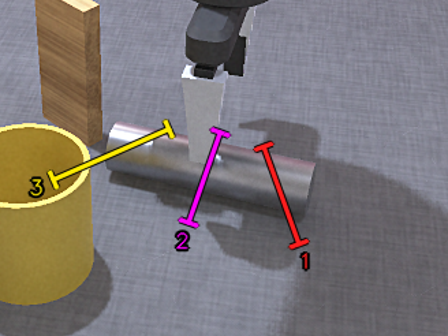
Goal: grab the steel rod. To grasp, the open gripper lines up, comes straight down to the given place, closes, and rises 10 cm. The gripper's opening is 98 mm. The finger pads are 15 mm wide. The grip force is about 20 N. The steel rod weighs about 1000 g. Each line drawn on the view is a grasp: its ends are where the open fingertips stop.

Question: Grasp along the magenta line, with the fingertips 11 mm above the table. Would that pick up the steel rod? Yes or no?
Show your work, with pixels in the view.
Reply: Open fingertips: [188, 222] and [220, 132]
Way in: clear.
The fingers overlap it by 24 mm from their tips.
Width at the pads: 35 mm
Once gripped, the pads press on it head-on.
Weight: about 1000 g
Center of mass: [209, 166], 3 mm horizontally from the middle of where it's gripped
The pads can hold that.
Answer: Yes
